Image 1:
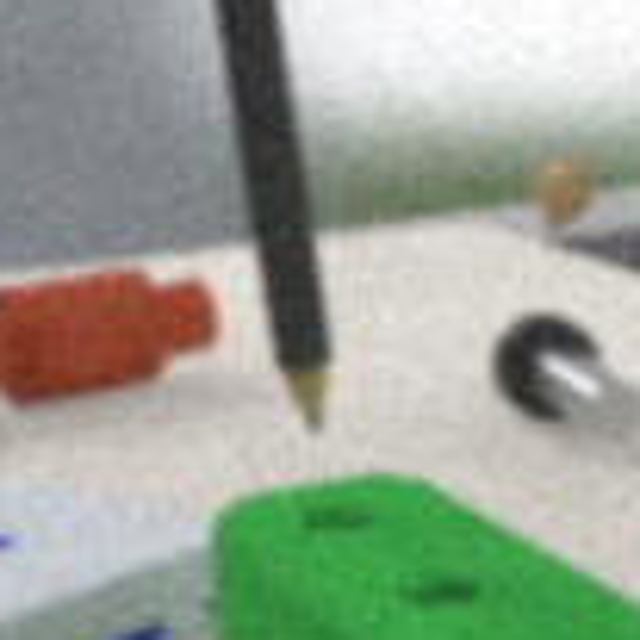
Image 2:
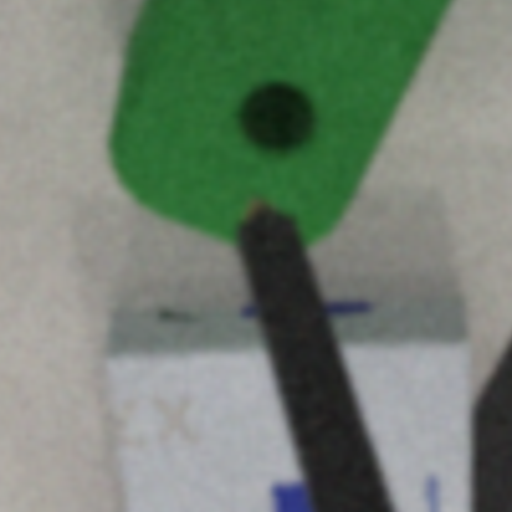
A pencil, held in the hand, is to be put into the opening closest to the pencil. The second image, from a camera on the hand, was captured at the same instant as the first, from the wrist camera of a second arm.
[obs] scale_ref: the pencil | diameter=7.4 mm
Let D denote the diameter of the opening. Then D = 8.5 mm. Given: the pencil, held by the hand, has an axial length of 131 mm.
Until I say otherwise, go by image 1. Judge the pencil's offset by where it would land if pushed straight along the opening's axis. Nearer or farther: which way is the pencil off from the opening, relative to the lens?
Farther
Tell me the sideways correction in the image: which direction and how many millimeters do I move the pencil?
Right, 2.1 mm
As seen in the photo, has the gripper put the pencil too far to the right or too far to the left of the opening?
It has put it too far to the left.
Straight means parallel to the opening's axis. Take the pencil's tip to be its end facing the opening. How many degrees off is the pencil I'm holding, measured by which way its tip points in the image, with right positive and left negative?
6°
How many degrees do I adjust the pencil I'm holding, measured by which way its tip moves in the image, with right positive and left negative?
-6°
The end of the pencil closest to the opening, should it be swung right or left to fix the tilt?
It should be swung left.
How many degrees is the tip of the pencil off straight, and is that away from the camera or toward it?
7°, away from the camera
